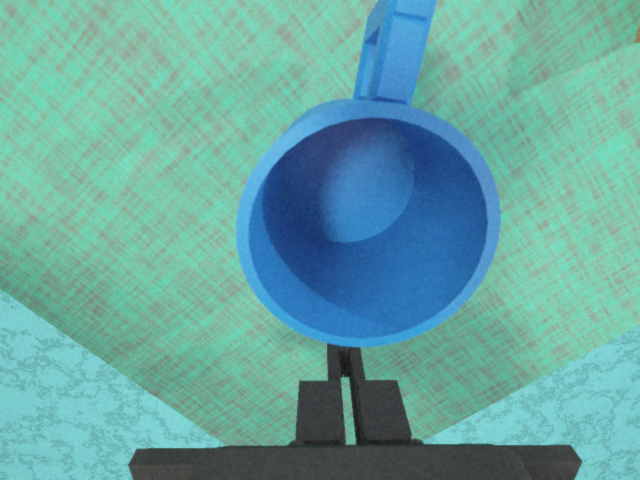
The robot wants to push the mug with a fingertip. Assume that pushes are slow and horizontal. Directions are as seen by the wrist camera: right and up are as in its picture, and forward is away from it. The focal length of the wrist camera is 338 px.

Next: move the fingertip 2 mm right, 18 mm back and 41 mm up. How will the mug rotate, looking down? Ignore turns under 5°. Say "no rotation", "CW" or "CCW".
no rotation

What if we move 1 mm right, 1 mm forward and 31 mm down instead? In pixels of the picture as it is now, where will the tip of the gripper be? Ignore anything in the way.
[344, 407]
